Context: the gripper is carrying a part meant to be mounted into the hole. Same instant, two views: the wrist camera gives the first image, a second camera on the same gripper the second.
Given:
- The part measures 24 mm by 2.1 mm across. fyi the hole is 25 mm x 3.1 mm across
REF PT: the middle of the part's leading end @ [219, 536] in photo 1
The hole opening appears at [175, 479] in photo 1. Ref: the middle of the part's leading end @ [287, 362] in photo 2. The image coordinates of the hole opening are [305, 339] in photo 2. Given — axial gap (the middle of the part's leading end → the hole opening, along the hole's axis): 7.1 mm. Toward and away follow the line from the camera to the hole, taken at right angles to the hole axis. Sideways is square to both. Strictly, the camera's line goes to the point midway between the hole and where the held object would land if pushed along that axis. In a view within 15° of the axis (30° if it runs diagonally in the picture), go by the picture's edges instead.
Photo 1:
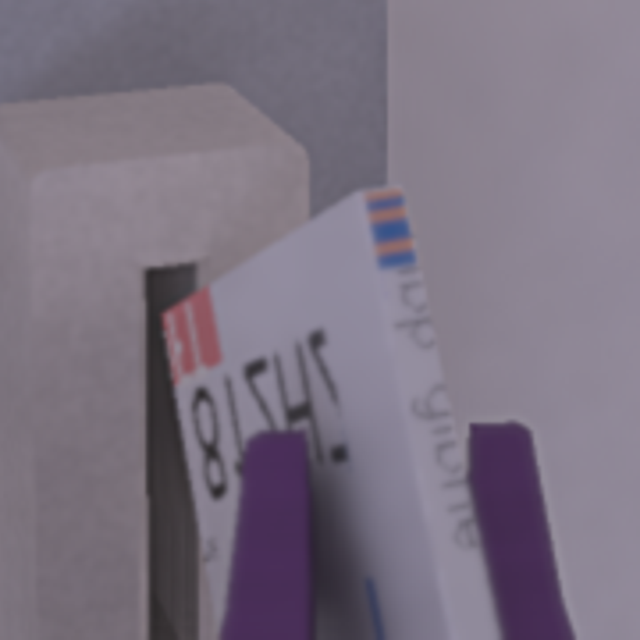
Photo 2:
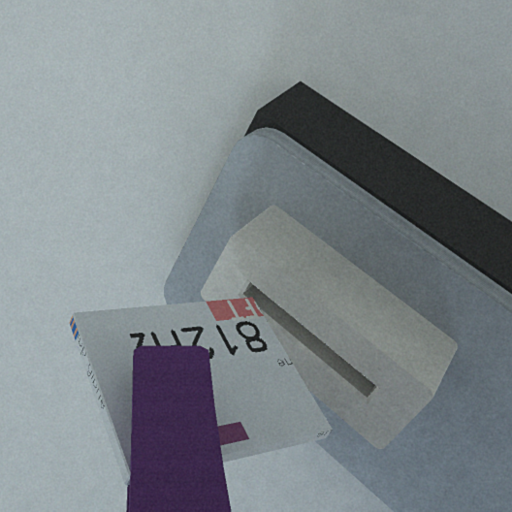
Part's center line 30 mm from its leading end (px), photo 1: [425, 485]
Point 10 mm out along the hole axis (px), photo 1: [227, 561]
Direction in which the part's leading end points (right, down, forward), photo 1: [-0.36, 0.39, 0.85]
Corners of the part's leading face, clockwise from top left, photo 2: [253, 297], [333, 429], [326, 438], [248, 305]
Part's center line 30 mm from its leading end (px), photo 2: [110, 389]
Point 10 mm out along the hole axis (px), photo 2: [276, 373]
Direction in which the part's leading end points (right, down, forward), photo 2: [0.86, 0.05, 0.51]
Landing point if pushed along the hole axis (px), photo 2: [307, 338]
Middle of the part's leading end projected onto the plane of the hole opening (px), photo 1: [182, 480]

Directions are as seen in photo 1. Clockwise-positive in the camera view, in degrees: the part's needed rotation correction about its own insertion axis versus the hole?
2°

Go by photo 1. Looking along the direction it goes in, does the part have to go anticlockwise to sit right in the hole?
No

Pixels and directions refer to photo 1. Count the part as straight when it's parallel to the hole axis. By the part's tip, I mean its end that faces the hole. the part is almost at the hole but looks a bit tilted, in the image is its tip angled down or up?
its tip is angled down.

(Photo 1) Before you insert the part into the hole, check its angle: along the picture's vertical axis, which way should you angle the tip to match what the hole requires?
Up

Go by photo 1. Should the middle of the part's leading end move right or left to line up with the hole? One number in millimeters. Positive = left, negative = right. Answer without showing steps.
0.5

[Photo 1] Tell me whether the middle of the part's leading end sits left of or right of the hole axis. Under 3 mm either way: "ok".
ok

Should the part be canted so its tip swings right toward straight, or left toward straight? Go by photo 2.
Left

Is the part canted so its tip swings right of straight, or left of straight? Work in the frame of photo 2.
Right
